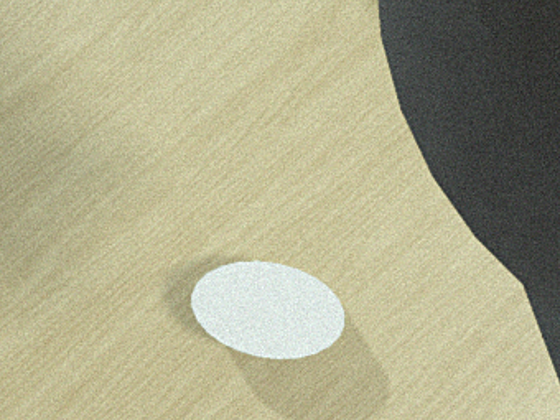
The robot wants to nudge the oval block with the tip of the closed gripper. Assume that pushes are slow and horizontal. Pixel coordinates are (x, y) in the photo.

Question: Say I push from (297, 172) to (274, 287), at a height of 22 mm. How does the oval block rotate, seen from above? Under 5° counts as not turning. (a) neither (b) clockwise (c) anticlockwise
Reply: a
